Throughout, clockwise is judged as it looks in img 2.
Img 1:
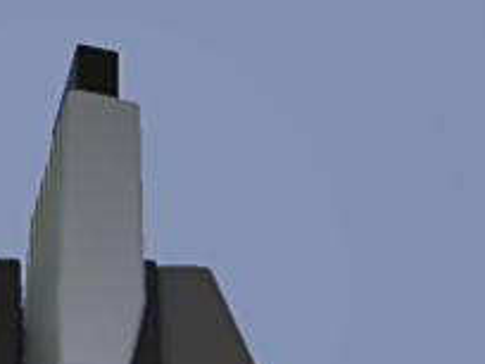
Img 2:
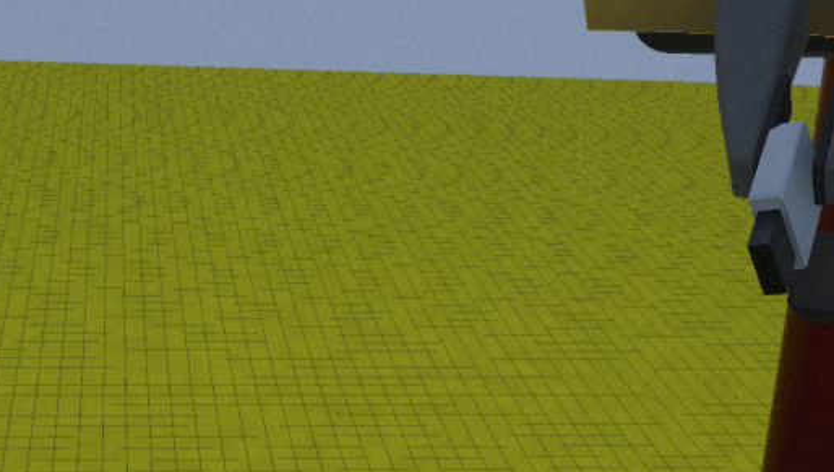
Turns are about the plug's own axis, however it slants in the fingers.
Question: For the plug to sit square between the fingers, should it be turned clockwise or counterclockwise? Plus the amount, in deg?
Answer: Clockwise, 13.4°

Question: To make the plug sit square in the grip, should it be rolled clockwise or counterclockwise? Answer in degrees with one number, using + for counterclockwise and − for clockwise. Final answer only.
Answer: -13.4

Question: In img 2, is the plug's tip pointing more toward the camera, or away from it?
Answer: Toward
